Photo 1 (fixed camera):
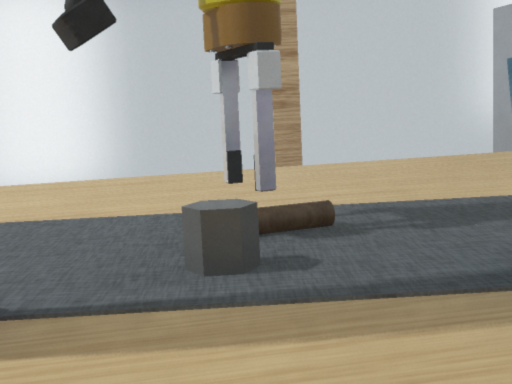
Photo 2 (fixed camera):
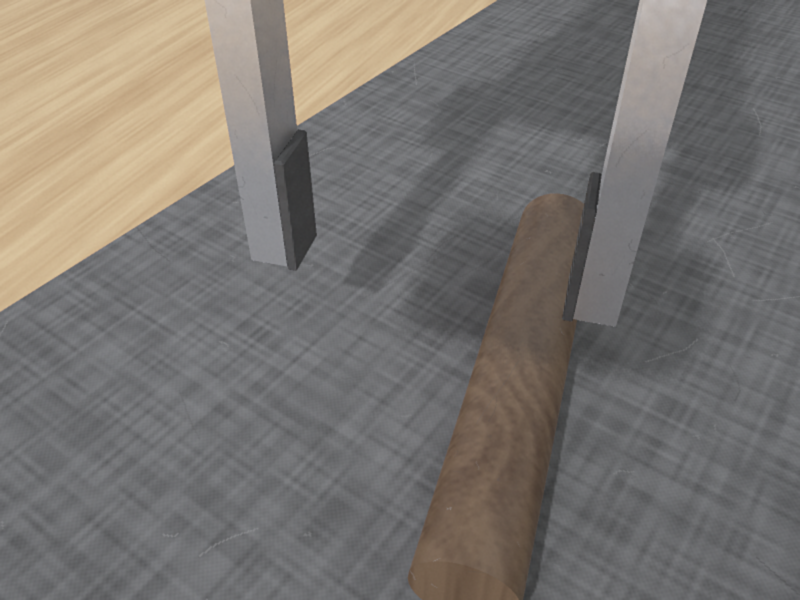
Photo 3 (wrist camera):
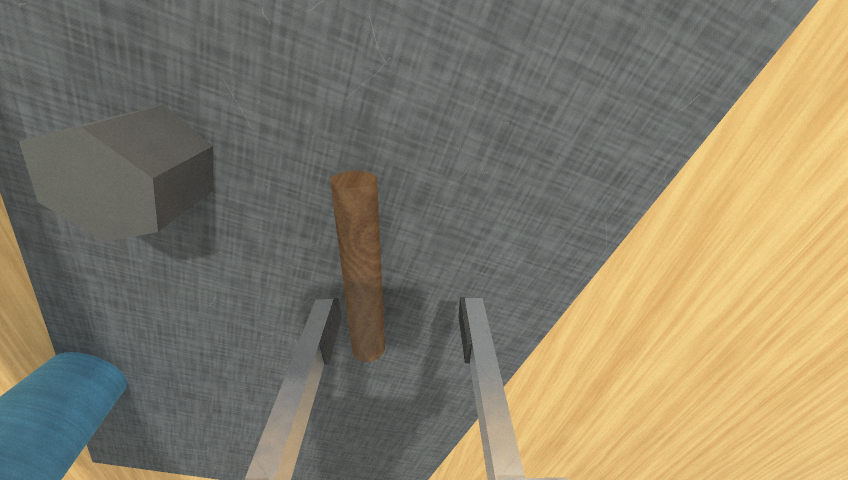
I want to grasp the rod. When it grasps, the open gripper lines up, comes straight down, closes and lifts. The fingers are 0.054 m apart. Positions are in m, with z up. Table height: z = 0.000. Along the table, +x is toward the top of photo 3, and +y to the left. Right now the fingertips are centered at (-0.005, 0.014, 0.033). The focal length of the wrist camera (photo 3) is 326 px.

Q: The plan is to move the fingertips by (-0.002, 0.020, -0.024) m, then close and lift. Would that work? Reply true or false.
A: true

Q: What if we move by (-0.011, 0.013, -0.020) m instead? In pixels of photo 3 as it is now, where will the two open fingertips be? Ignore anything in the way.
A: (326, 296) and (429, 295)
